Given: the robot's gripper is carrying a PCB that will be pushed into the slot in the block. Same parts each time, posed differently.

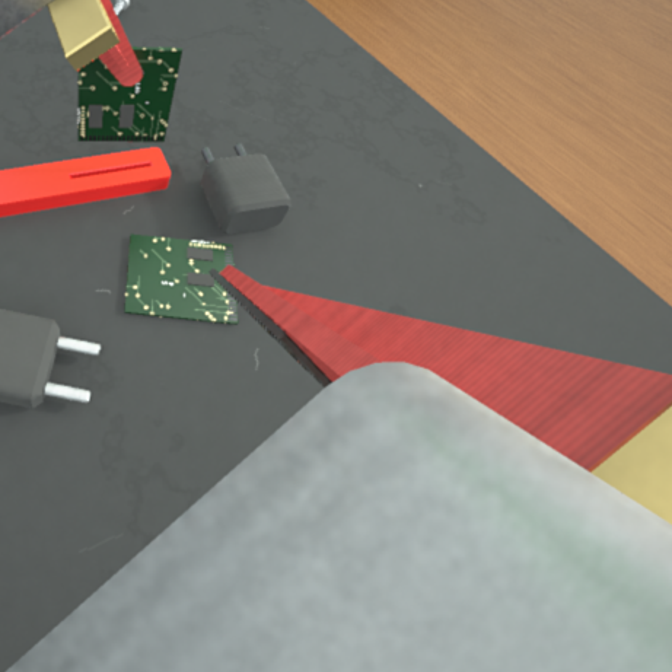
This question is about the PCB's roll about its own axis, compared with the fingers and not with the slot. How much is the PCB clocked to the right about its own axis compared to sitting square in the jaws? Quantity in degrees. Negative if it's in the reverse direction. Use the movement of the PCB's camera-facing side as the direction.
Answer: -12

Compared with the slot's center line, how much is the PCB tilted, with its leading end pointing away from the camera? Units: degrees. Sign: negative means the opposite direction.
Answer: 0

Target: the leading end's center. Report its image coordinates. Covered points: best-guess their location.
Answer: (121, 140)

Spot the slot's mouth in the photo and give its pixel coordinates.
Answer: (111, 169)

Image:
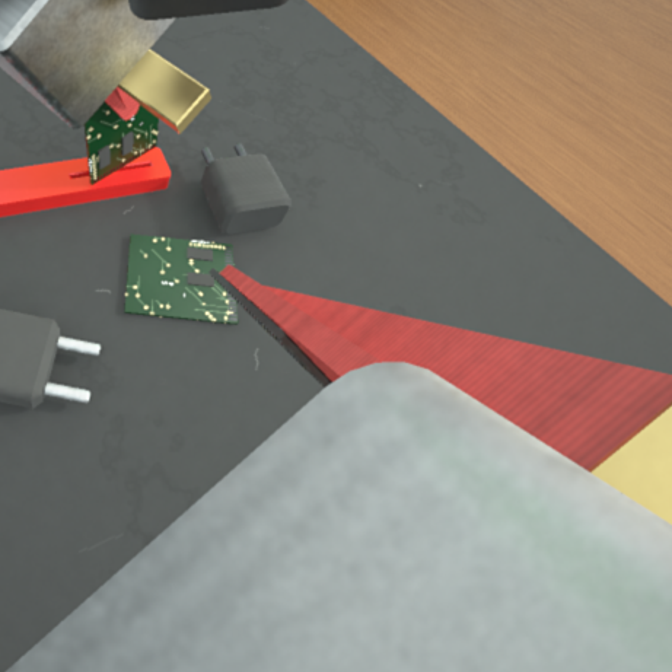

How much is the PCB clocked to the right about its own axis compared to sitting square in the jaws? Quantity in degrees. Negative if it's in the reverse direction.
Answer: -5

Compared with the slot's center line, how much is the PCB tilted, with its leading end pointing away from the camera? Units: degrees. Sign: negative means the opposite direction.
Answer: 4

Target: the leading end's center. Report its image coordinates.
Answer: (124, 165)

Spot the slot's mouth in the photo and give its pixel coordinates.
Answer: (111, 169)

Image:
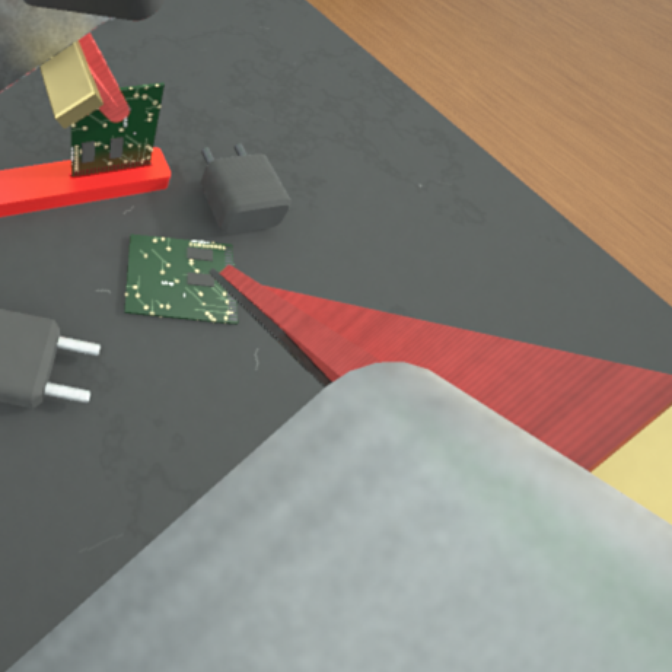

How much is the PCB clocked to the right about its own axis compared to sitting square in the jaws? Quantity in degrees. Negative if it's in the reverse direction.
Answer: 0

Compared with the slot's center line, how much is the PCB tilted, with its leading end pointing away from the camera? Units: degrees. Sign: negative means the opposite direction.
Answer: 0

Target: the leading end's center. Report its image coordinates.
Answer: (111, 169)

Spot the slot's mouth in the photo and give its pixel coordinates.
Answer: (111, 169)

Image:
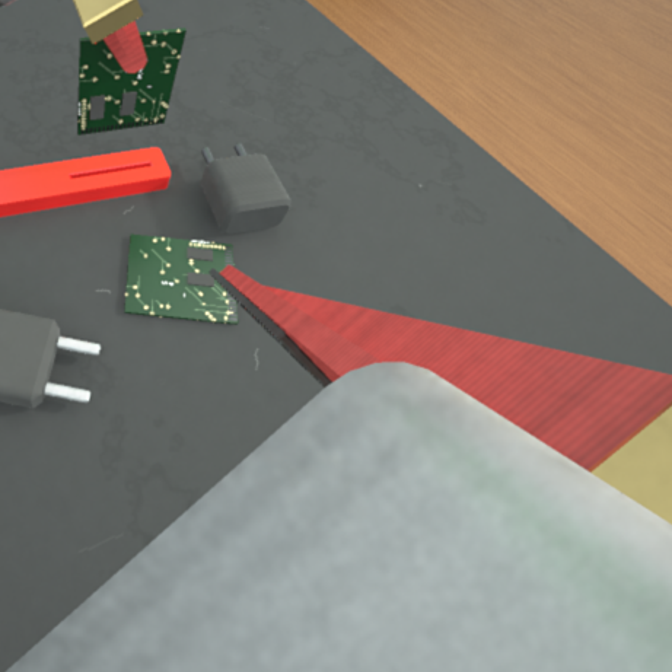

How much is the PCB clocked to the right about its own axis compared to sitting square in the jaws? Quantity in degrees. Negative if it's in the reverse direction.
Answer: 0

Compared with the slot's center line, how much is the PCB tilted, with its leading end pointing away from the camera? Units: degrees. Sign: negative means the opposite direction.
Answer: 4

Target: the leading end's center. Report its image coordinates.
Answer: (121, 128)

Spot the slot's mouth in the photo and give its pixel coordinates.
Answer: (111, 169)

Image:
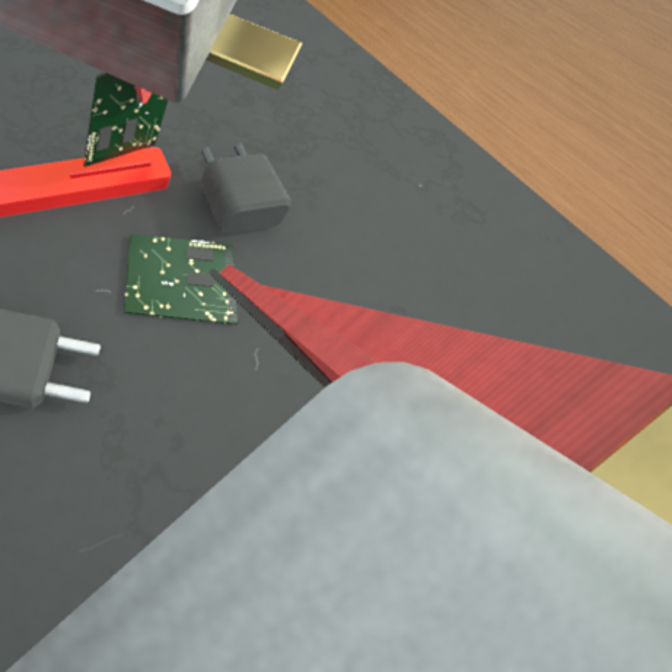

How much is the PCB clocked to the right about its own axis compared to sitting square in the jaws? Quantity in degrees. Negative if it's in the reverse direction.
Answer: -31

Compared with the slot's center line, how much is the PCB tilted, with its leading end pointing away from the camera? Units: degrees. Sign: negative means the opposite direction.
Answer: -3

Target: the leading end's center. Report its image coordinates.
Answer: (120, 155)

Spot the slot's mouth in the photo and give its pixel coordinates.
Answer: (111, 169)

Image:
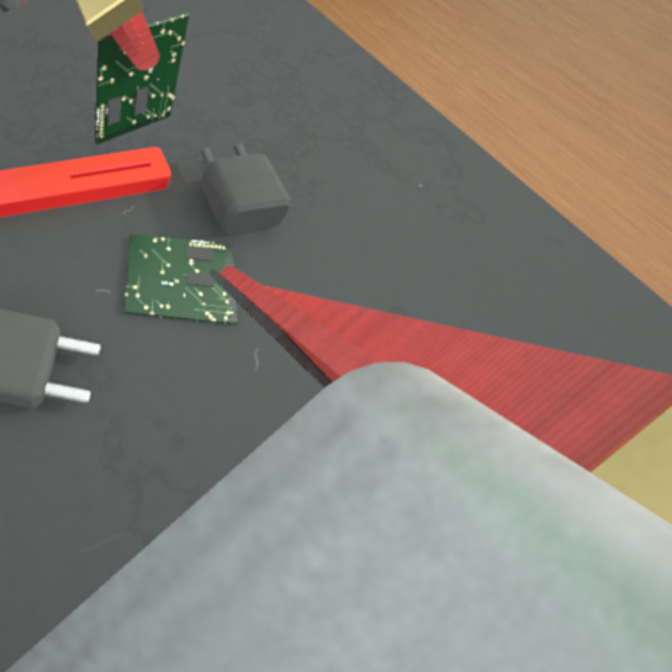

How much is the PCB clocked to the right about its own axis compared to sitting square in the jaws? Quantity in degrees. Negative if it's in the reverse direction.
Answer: 18

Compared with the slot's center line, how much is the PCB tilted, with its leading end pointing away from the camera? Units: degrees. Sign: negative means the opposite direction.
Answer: -3

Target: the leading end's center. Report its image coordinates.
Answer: (133, 129)

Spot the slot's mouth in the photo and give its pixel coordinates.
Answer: (111, 169)

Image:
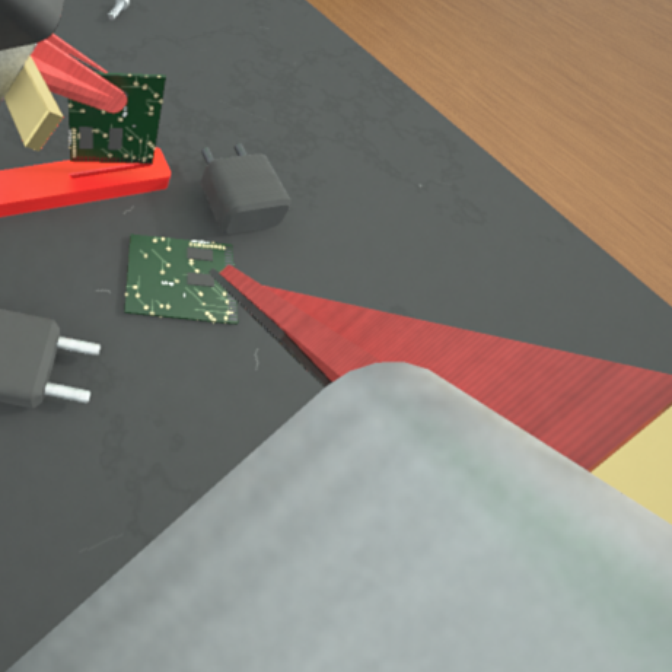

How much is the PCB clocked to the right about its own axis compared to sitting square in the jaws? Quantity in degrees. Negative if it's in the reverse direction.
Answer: -22

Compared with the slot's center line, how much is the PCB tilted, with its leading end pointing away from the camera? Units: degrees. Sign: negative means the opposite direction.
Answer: -4

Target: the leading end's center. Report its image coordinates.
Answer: (111, 162)

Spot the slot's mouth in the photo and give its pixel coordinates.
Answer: (111, 169)

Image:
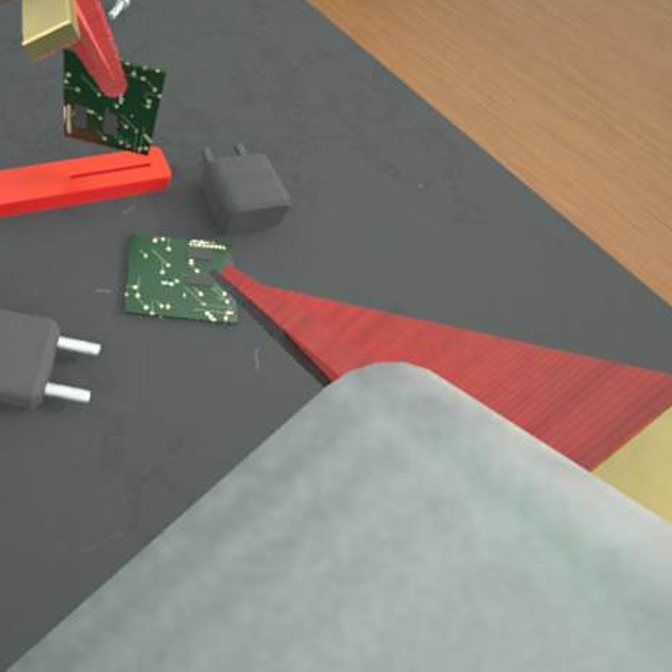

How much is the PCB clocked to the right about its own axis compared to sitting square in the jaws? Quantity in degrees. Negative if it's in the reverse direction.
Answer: -21

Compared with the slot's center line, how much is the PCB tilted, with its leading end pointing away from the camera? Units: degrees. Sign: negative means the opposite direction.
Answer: 4

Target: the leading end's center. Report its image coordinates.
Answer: (106, 145)

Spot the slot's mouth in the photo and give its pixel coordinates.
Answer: (111, 169)
